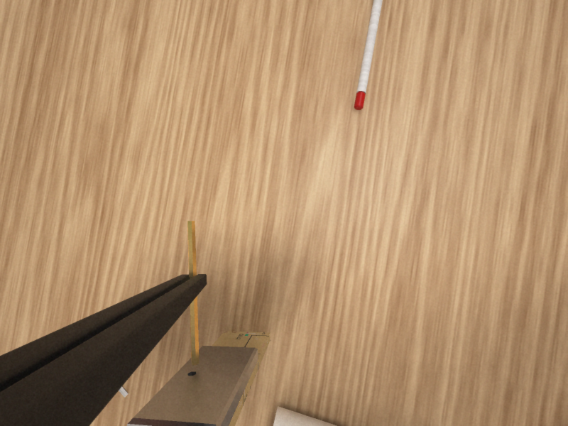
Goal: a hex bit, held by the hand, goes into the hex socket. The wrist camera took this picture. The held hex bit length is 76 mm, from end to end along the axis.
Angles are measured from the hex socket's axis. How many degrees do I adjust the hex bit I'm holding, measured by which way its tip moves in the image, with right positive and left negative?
-1.8°

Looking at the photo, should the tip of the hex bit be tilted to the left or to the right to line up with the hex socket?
To the left.

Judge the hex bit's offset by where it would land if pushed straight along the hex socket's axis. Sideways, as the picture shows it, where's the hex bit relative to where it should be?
Too far right

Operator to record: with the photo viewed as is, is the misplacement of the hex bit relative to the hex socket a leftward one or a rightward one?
Rightward

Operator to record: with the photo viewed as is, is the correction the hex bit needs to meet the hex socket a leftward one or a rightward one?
Leftward

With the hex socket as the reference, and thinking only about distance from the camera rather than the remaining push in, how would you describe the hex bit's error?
Further from the camera than the target

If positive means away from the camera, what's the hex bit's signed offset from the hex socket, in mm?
+3.7 mm

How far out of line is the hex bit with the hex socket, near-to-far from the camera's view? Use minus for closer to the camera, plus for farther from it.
+3.7 mm
